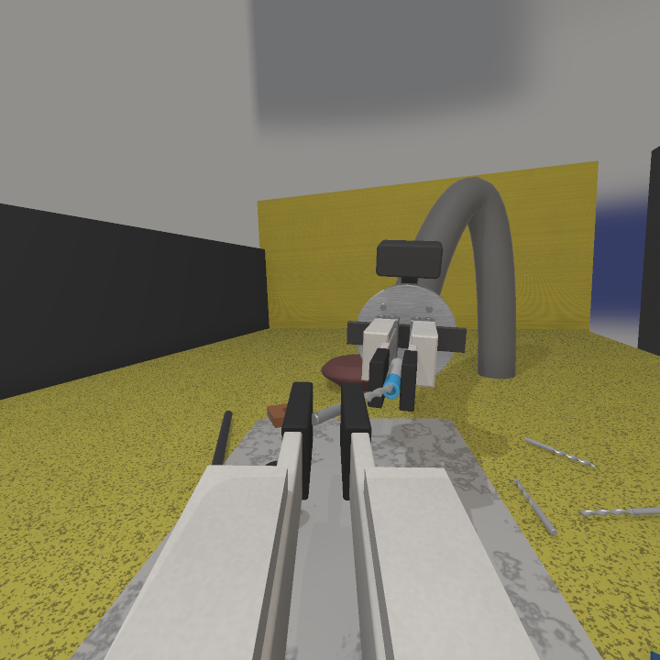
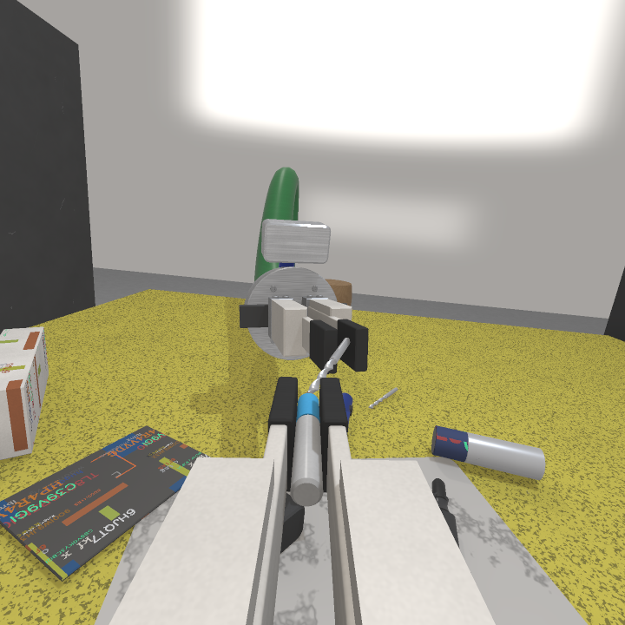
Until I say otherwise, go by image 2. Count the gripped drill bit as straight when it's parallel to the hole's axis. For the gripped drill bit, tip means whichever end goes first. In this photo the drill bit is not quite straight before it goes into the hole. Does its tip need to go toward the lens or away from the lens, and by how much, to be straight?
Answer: Toward the lens, 6°

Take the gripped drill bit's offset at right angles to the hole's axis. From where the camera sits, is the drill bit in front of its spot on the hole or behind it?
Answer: in front

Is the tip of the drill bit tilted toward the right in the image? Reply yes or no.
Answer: no

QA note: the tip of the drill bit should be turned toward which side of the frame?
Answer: Right

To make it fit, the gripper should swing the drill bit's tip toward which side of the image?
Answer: Right
